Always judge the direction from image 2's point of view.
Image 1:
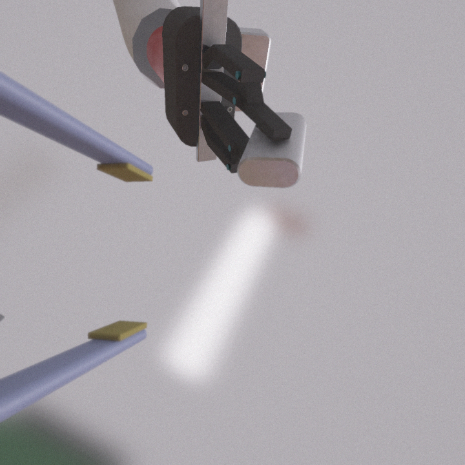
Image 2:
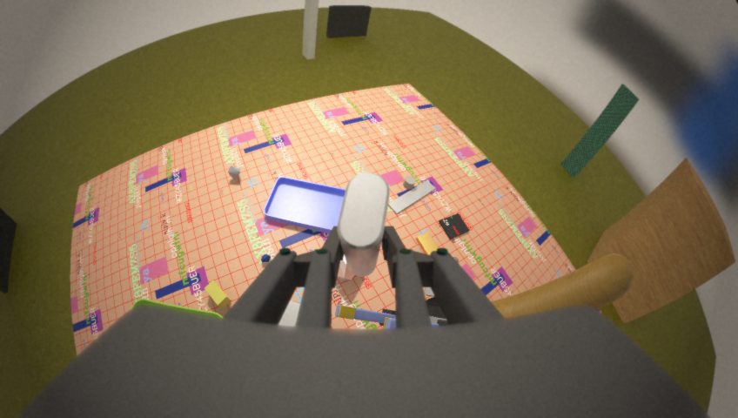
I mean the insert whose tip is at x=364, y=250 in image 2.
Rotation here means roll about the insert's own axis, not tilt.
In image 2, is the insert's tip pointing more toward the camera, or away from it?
Away
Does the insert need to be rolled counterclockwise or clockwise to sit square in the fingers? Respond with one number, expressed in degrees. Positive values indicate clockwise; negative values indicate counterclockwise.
-10
